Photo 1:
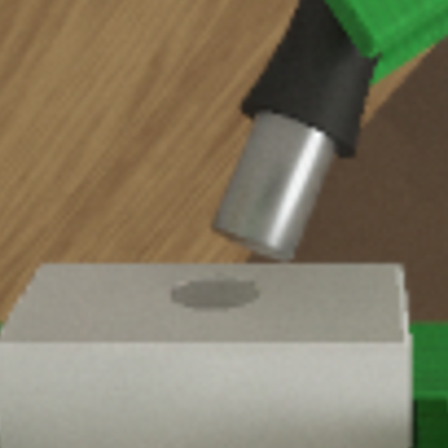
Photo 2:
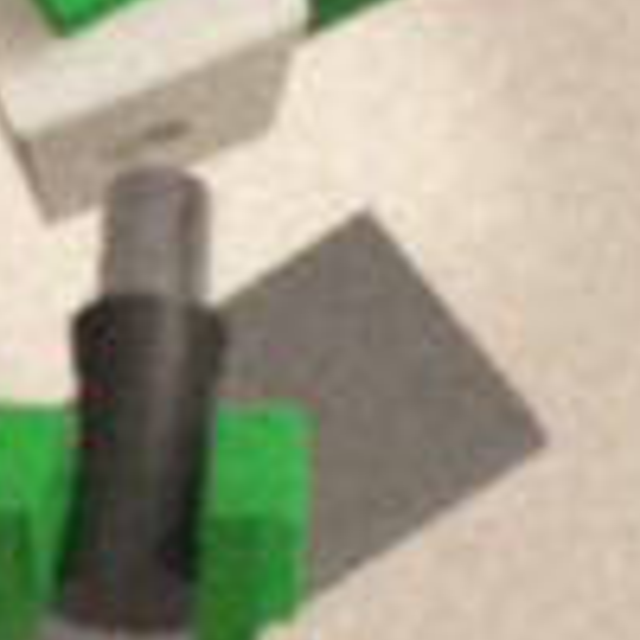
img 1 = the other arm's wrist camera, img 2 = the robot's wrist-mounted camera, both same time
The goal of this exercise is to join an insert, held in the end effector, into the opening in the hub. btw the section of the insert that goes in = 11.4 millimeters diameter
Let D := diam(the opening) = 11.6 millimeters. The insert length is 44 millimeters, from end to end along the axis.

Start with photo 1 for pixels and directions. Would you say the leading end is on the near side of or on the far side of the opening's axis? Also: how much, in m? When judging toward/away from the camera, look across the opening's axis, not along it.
Far side, 0.0001 m
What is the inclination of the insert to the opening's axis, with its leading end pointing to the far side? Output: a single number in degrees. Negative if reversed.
-26
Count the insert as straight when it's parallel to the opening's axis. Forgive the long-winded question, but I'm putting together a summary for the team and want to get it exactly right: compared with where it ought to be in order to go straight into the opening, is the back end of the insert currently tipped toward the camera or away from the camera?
Away
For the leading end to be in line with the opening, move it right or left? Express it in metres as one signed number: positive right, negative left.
-0.0048
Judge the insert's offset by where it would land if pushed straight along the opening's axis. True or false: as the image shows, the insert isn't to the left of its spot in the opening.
True
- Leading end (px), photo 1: (250, 245)
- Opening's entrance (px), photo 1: (215, 292)
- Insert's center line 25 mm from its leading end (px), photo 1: (323, 67)
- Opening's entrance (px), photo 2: (138, 146)
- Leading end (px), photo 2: (159, 194)
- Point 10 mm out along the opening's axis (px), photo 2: (178, 233)
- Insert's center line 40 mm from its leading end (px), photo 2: (134, 561)
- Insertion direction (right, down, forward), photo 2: [-0.41, -0.91, 0.01]
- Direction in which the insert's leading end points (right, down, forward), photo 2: [0.02, -0.90, 0.43]
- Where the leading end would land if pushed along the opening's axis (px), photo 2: (133, 138)
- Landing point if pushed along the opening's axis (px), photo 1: (251, 290)
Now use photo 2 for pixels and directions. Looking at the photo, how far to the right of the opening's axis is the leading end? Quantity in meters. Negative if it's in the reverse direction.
-0.0001
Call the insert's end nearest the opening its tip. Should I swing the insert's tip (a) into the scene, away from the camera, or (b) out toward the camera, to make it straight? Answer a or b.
b
